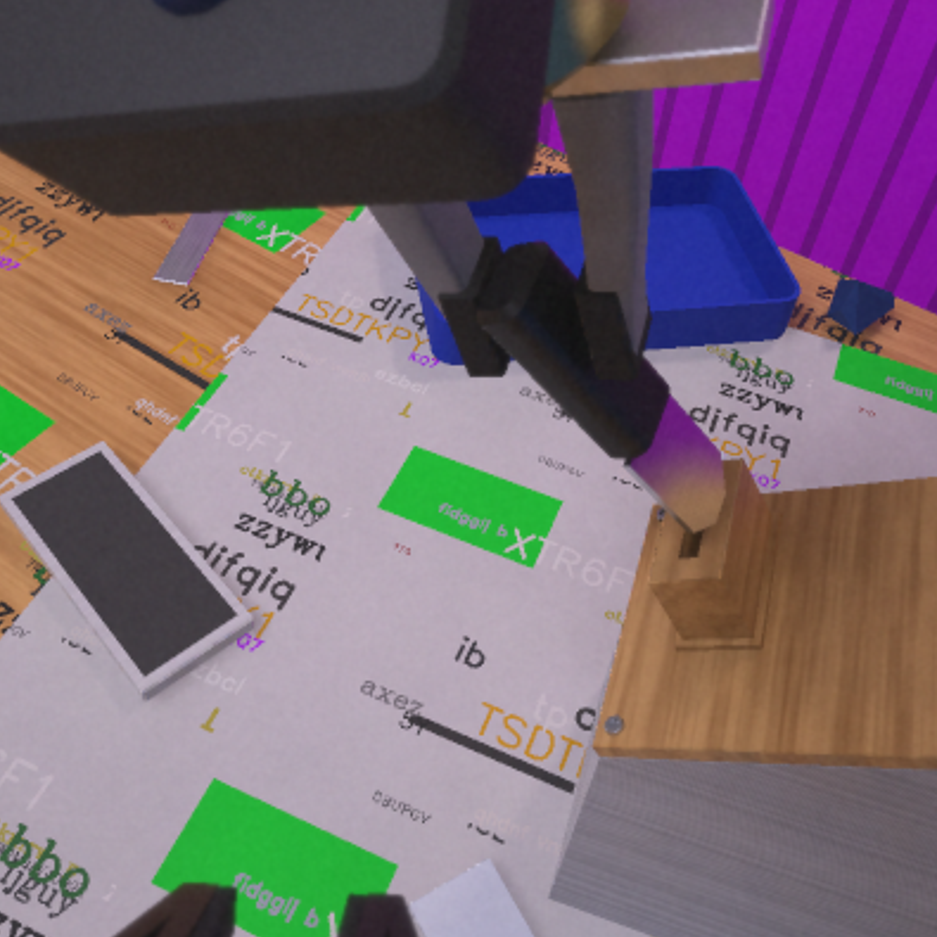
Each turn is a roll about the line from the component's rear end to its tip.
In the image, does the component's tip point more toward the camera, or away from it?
Away
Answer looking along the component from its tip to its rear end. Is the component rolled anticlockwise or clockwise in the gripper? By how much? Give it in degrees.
10° anticlockwise
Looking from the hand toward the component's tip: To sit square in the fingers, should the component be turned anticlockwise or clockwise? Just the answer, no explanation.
Anticlockwise
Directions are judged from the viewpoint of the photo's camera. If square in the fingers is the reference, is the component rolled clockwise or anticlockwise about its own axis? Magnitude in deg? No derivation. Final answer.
10° clockwise
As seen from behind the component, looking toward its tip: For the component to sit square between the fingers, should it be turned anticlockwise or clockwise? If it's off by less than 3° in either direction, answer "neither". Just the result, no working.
Anticlockwise
